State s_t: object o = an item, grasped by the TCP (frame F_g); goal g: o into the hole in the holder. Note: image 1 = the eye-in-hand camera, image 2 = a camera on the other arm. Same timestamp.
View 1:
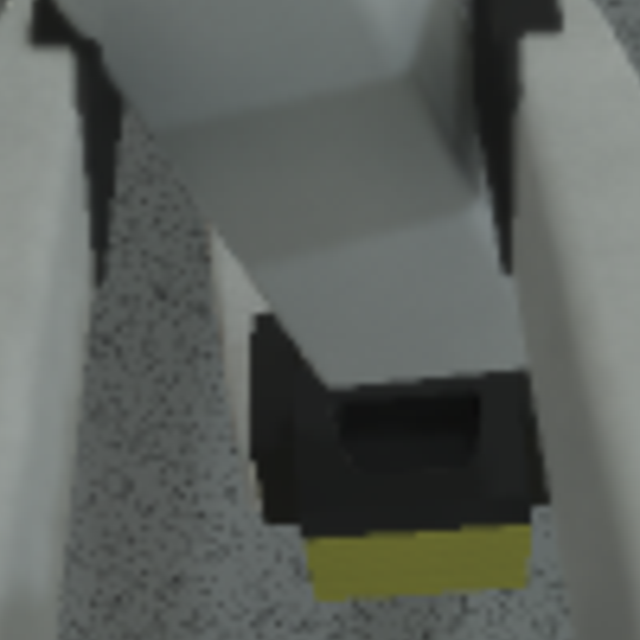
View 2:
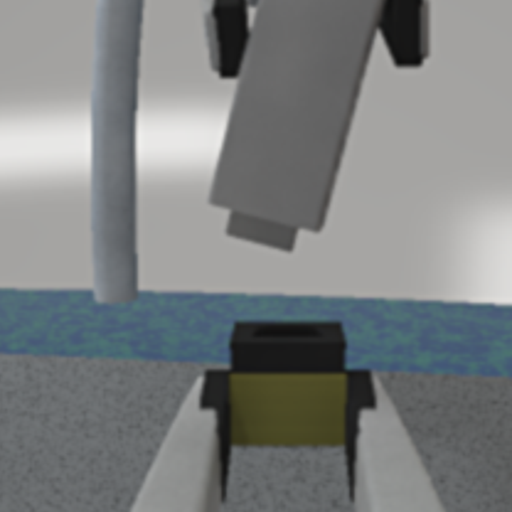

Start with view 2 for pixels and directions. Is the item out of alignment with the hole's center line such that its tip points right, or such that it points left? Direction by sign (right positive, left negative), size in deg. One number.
-15
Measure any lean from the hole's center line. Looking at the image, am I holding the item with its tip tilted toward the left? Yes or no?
Yes
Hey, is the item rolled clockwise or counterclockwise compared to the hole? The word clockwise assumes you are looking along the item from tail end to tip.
Clockwise
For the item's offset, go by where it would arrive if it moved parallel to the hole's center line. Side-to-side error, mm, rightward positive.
-5.9 mm
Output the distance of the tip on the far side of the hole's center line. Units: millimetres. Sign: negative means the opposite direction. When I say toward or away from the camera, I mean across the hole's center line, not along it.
0.0
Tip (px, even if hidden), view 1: (458, 331)
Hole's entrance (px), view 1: (408, 431)
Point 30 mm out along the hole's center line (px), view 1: (394, 282)
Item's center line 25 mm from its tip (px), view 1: (382, 200)
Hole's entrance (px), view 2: (288, 331)
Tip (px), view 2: (260, 241)
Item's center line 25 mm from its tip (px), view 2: (289, 128)
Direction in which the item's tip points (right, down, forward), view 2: [-0.25, 0.92, 0.29]
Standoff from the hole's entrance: 19.9 mm
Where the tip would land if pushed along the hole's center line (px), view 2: (261, 331)
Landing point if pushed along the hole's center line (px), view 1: (463, 426)
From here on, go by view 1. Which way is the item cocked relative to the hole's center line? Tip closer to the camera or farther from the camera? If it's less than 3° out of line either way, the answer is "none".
none
